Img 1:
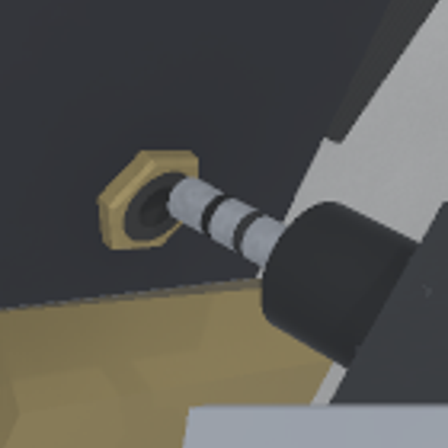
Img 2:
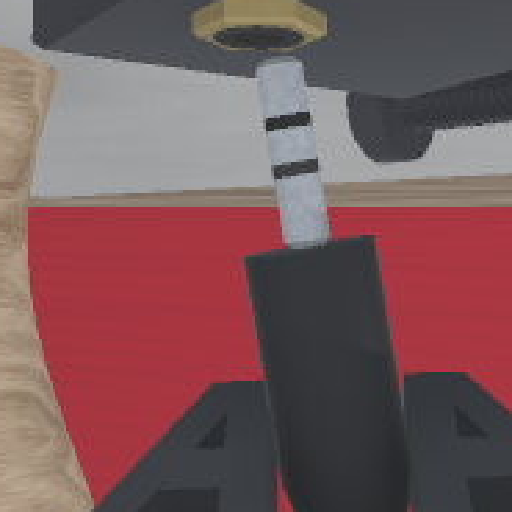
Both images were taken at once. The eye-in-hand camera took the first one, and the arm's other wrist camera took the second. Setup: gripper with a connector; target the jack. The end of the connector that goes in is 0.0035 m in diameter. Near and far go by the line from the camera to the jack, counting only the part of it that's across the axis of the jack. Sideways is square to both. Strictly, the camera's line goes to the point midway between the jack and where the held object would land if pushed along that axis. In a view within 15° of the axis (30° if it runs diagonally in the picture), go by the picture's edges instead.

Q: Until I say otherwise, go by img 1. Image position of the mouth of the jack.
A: (158, 206)
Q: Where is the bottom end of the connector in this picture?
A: (181, 195)
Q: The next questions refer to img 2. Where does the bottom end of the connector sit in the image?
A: (277, 59)
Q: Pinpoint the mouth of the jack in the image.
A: (259, 37)
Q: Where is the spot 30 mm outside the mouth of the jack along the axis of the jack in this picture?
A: (256, 455)
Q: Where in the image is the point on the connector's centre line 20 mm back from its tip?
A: (322, 325)
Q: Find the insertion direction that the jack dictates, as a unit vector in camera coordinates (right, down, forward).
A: [0.01, -1.00, 0.05]
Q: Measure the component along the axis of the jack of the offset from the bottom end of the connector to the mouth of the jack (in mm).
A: 1.2
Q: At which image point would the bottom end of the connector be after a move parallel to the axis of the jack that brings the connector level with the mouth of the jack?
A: (277, 42)
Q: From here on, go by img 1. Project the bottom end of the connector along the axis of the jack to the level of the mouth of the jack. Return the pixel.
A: (171, 187)
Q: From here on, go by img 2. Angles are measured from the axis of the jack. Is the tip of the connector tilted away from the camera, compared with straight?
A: No
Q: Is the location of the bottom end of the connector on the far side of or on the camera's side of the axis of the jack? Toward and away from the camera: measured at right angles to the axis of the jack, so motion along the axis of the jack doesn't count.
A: far side
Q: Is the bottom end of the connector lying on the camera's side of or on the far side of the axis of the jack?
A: far side
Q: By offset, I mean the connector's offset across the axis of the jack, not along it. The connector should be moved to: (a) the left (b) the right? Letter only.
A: a
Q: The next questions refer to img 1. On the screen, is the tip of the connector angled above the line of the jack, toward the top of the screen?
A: No
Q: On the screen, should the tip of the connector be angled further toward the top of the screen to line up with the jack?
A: Yes
